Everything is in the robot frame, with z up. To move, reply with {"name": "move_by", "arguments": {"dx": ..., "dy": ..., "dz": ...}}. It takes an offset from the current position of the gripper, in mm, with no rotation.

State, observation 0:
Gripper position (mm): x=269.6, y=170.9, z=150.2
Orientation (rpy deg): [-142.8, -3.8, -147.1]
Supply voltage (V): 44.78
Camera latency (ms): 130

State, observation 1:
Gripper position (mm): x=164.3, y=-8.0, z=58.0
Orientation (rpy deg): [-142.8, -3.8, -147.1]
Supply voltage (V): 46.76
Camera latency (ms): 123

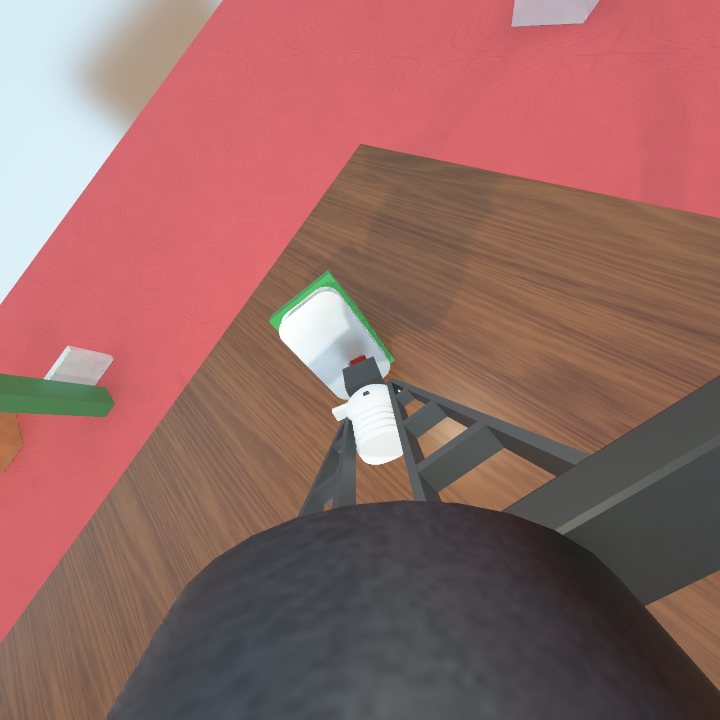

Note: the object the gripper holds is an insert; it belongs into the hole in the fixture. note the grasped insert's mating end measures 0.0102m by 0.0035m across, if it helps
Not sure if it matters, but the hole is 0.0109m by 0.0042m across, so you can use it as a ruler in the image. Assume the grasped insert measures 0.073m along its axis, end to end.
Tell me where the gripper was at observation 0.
x=269.6, y=170.9, z=150.2
